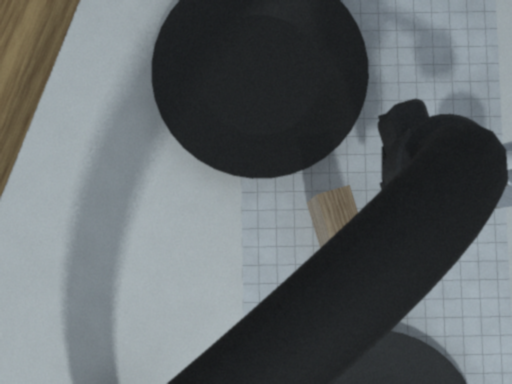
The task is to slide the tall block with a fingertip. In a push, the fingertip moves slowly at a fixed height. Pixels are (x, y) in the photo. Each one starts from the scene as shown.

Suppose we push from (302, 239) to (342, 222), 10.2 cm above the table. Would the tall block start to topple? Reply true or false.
true

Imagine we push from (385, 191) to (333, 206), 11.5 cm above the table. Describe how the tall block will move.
It starts to tip over.
